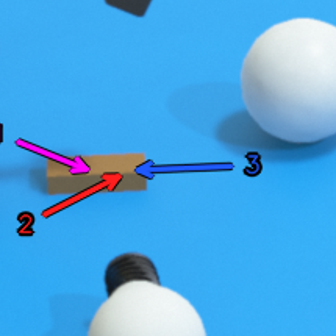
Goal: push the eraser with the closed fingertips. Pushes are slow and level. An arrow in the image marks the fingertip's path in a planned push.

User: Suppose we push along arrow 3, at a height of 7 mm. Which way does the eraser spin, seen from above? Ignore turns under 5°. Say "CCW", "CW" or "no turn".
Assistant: no turn
